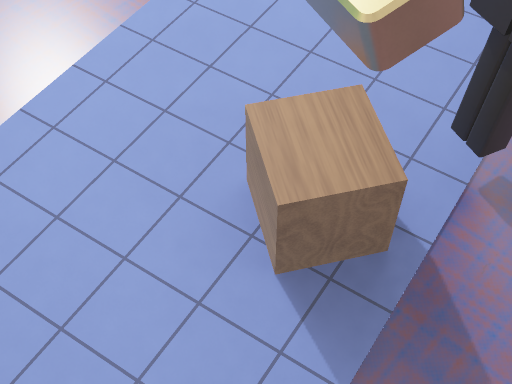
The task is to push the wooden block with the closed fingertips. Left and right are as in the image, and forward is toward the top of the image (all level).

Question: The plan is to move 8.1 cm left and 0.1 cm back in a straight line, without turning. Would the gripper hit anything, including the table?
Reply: Yes.
